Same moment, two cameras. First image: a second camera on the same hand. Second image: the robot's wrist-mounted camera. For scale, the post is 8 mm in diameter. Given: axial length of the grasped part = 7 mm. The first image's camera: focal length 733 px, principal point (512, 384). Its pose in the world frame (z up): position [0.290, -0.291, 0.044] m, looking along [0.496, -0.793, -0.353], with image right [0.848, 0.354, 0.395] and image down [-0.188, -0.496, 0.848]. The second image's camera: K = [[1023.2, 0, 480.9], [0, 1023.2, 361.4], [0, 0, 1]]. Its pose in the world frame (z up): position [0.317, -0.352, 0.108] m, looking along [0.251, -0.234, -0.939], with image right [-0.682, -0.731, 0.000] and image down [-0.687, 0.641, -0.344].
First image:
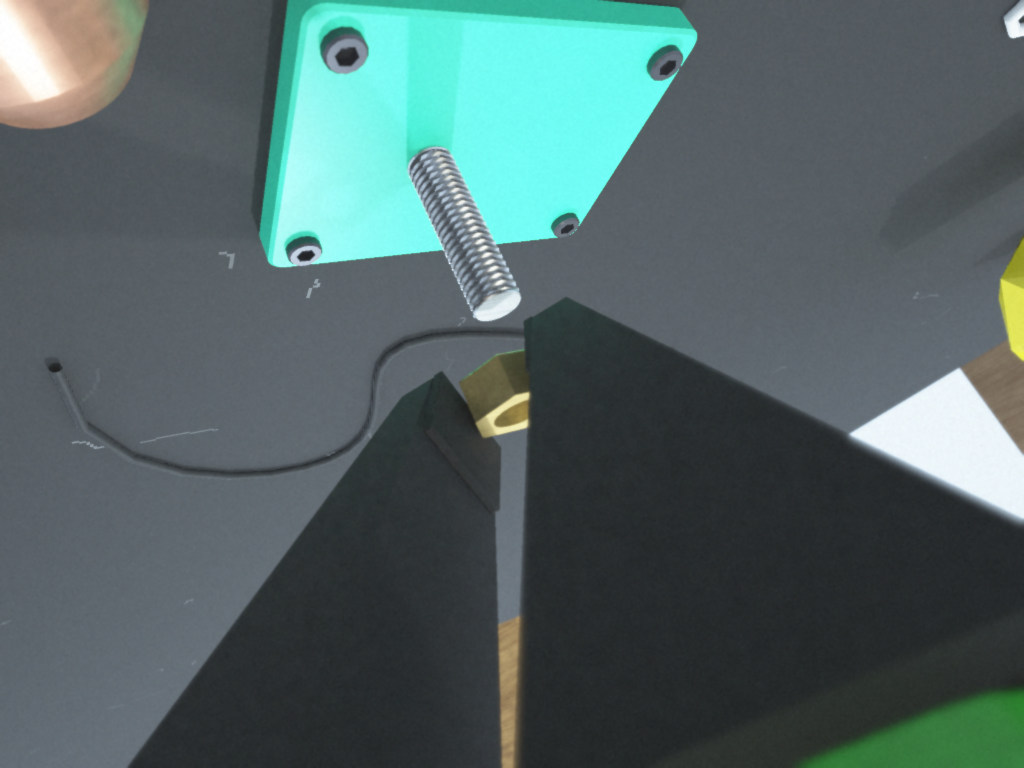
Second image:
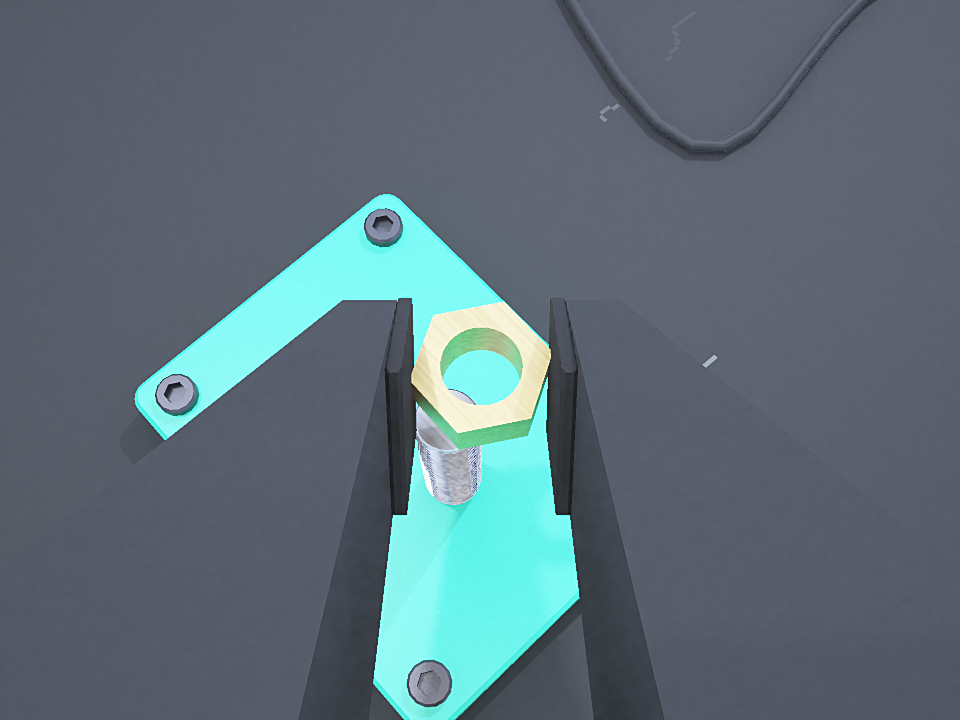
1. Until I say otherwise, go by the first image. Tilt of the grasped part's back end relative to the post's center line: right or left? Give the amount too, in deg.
0°
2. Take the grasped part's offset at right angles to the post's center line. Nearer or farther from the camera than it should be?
farther
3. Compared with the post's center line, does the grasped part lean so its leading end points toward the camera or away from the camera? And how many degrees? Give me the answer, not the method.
1° away
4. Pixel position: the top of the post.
(498, 306)
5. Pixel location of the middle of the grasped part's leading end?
(502, 372)
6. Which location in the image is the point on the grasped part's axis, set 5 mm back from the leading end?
(515, 402)
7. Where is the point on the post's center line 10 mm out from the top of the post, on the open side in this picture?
(525, 363)
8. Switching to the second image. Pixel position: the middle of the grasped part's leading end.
(481, 386)
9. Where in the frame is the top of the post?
(446, 419)
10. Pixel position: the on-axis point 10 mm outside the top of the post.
(444, 392)
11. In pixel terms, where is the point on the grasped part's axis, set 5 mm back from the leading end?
(481, 371)
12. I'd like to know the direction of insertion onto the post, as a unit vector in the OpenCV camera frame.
[0.00, 0.34, 0.94]
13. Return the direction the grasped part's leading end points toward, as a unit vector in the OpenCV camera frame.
[0.00, 0.33, 0.94]
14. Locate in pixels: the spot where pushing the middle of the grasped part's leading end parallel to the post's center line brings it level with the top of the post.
(481, 412)
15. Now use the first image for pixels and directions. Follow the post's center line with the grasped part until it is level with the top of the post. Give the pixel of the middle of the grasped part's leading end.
(478, 322)
